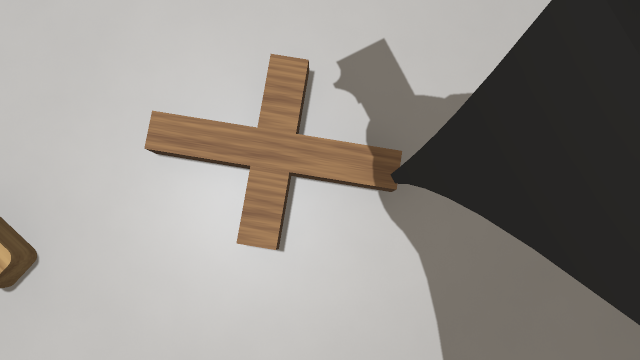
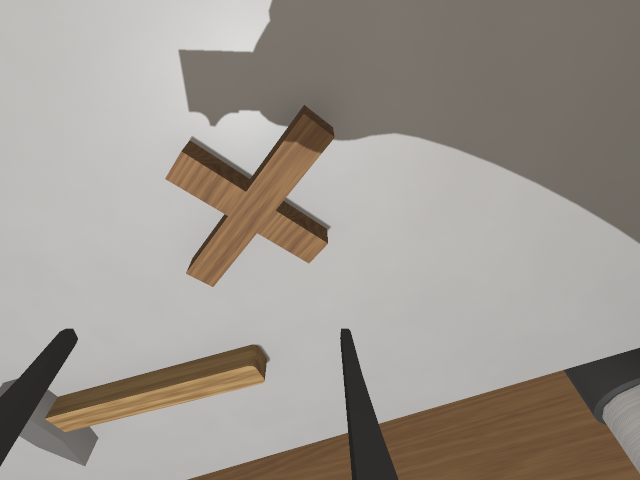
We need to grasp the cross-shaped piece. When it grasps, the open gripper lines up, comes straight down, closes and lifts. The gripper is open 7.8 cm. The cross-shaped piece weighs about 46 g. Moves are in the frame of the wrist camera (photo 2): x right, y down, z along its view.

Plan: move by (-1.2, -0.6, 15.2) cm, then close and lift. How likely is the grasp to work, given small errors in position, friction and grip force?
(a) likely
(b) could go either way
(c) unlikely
c

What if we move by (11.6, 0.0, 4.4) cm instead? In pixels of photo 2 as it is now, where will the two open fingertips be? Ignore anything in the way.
(426, 306) and (610, 306)

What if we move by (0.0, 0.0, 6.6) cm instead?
(168, 297) and (332, 298)

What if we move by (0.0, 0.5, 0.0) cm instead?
(75, 349) and (340, 348)

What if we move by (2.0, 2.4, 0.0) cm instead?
(144, 416) and (407, 414)

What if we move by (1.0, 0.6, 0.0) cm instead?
(111, 352) and (374, 351)

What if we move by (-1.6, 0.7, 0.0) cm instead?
(22, 356) and (288, 355)

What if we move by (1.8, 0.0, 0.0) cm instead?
(136, 333) and (399, 333)
